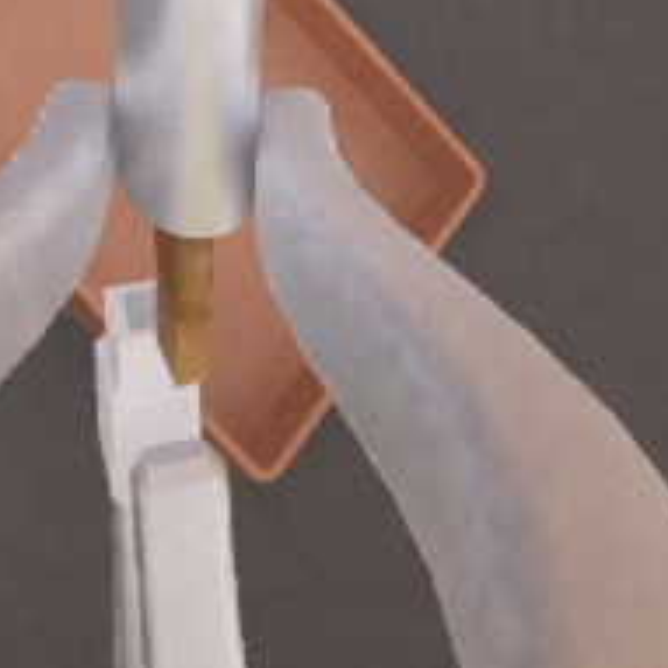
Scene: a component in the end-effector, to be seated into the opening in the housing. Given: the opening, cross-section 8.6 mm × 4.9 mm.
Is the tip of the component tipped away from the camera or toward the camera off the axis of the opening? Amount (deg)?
Away, 9 degrees

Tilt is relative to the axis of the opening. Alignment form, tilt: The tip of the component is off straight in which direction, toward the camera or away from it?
The tip is off straight by 9° away from the camera.

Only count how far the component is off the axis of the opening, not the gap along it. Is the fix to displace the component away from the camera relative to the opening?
Yes

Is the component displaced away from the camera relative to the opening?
No

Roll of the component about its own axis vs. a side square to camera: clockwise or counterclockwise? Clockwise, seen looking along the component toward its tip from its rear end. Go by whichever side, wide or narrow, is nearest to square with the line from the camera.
Counterclockwise

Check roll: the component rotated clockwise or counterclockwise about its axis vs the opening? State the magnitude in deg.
Counterclockwise, 7 degrees

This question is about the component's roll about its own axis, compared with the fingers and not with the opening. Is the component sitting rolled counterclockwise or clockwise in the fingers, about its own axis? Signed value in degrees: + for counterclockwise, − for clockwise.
+21

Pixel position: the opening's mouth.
(143, 308)

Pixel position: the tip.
(181, 361)

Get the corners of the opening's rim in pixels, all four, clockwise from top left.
(119, 292), (155, 287), (167, 324), (130, 330)

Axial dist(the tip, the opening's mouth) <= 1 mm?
No

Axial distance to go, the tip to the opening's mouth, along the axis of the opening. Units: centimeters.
0.7 cm

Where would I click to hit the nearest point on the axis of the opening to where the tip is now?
(141, 263)

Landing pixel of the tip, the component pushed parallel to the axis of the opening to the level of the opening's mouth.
(183, 410)
